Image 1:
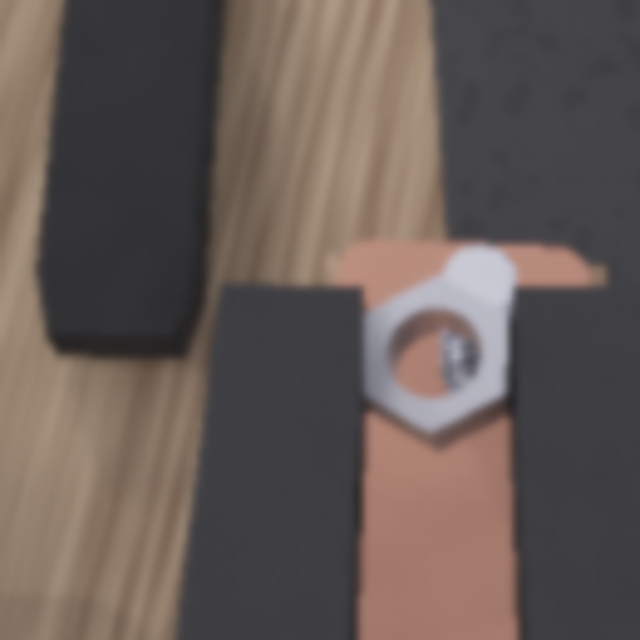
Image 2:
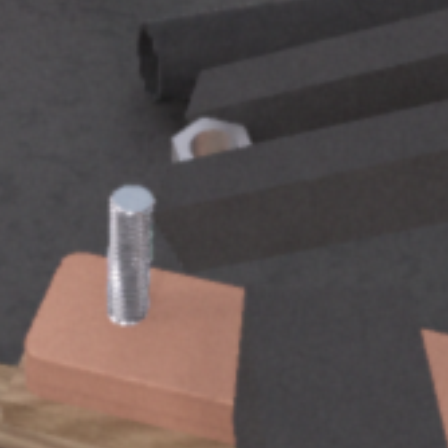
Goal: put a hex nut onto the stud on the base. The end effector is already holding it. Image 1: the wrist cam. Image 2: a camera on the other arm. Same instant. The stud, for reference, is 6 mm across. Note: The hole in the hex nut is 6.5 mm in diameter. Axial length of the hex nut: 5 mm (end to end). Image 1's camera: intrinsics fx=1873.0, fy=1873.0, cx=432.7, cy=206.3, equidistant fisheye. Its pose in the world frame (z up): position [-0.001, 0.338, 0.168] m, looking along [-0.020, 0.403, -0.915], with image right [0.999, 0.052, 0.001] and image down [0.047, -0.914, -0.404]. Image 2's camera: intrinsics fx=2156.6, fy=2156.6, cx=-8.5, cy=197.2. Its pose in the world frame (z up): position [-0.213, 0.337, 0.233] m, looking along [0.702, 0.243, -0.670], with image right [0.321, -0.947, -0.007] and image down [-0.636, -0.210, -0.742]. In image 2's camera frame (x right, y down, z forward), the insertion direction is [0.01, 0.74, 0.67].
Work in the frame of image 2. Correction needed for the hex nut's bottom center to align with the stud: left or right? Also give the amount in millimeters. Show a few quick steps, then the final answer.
Bottom at (212,173), stud at (132,199)
Gap along the axis ≈ 9.7 mm
Pushed straight on, it lands at (207,227)
Its miss has a component of 76.5 px right
Scale that way ≈ 7.39 px/mm
Offset = 76.5 / 7.39 = 10.4 mm
Answer: left, 10.4 mm
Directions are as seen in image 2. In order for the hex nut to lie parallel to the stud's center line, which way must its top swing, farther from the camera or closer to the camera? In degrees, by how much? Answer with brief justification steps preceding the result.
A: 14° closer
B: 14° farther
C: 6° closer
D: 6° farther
Bottom at (212,173)
10 mm back along its center line: (215,121)
If it were straight, that would be at (216,115)
The difference has a component of 5.5 px closer to the camera
At about 4.98 px/mm, that's 5.5 / 4.98 = 1.1 mm
Its top leans asin(1.1 / 10) = 6° that way, so its bottom points farther from the camera
Answer: D
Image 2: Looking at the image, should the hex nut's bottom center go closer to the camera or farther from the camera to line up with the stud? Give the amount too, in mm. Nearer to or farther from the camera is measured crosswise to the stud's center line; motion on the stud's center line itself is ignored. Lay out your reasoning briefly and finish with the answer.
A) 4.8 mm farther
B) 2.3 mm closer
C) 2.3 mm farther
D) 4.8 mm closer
Image 2: bottom at (212,173), stud at (132,199)
Image 1: bottom at (442,376), stud at (480,280)
Let g be the gap along the axis, d the offset away from image 2's camera, and s the offset to the right in image 2
s ≈ 10.4 mm
In image 2 it looks 3.8 mm out along the axis: 0.74 g + 0.67 d - 0.02 s = 3.8
In image 1 it looks -2.2 mm across the axis (right is positive): 0.97 d + 0.24 s = -2.2
Solving: g = 9.8 mm, d = -4.8 mm
Answer: A
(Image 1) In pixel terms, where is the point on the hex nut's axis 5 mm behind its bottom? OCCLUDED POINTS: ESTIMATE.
(434,353)
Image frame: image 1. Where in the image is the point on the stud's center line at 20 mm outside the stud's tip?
(487,169)
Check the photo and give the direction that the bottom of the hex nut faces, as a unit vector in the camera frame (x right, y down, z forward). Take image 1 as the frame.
[0.11, 0.40, 0.91]
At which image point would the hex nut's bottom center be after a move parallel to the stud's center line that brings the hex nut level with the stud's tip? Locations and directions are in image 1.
(441,418)
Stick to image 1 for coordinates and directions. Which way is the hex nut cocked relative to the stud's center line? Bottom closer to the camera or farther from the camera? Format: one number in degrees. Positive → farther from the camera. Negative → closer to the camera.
1
